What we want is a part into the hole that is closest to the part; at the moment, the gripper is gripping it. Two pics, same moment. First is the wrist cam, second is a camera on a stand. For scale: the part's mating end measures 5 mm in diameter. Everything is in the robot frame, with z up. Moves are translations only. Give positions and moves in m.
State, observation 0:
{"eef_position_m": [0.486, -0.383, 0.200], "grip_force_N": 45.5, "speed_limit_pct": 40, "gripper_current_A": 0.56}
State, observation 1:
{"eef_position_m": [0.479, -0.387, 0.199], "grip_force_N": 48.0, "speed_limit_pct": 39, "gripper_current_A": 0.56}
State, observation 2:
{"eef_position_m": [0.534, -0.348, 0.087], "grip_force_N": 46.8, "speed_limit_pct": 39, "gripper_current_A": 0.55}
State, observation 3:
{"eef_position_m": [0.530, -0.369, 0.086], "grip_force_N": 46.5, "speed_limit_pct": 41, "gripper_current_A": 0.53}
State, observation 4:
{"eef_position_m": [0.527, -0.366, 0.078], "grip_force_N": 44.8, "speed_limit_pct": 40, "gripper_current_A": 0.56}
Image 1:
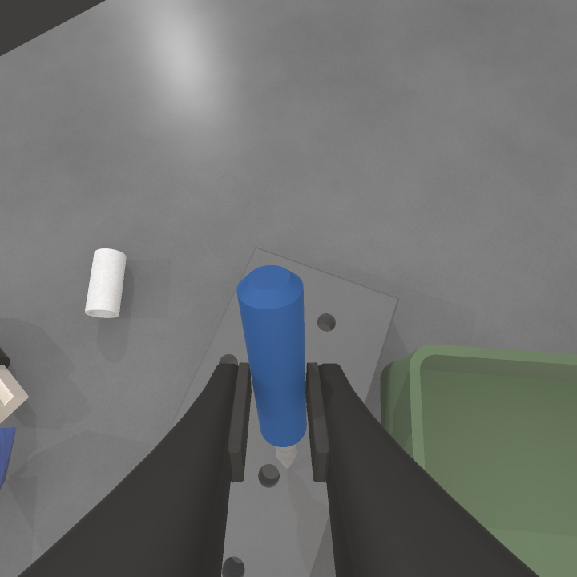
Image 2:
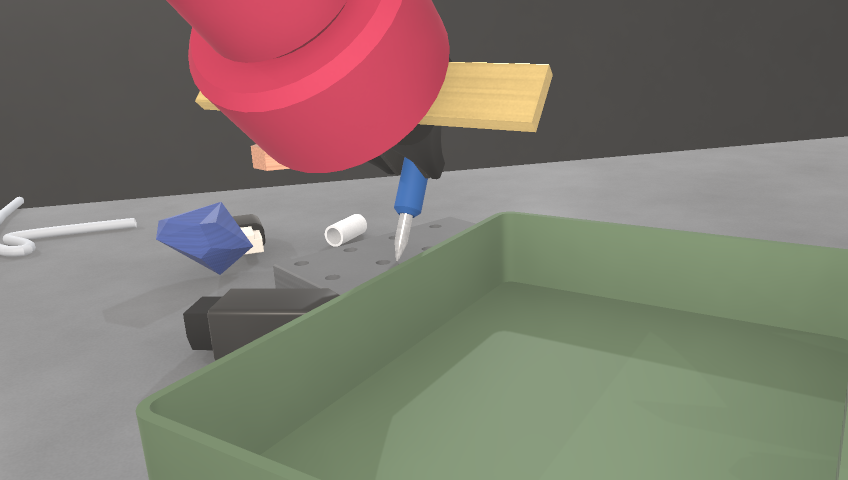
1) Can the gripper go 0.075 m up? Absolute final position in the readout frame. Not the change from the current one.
[0.527, -0.366, 0.153]
